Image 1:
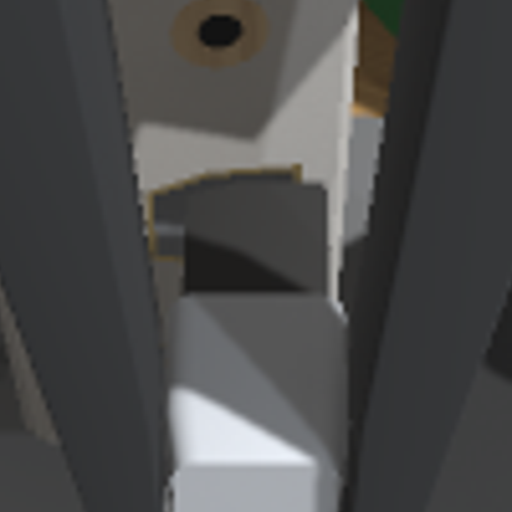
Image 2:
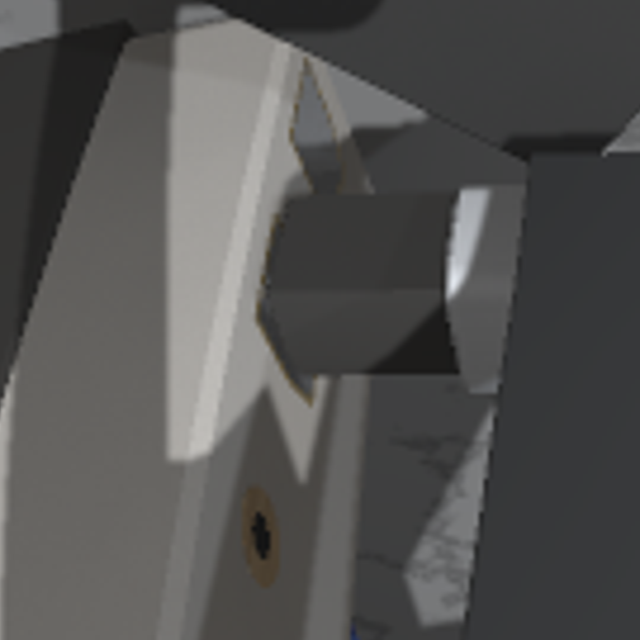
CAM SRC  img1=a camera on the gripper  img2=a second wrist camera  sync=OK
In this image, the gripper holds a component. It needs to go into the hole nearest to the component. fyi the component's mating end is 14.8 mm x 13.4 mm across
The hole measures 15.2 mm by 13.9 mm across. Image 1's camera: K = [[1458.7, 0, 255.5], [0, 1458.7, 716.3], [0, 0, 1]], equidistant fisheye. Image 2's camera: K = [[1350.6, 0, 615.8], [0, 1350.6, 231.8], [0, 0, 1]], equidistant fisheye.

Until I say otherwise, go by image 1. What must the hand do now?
Swing the component's rear end 6.5° right and 4.4° to the far side, pivoting on its leading end. Move the component 3 mm left. Then guide it straight in.
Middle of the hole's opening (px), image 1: (223, 219)
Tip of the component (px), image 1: (256, 224)
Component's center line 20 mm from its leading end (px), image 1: (256, 360)
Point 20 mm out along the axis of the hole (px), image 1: (244, 360)
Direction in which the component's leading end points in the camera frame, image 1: [0.00, -0.89, 0.46]
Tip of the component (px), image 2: (292, 294)
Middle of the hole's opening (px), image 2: (291, 317)
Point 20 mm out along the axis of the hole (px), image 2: (477, 289)
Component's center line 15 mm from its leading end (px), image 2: (436, 291)
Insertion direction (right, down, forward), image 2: [-0.98, 0.16, 0.08]
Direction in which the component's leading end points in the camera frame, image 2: [-1.00, 0.02, 0.04]
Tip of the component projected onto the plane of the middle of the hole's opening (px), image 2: (280, 295)
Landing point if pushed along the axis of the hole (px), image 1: (254, 216)
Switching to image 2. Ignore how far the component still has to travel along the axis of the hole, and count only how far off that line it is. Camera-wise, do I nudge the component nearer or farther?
farther
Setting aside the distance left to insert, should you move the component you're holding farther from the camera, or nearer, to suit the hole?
Farther
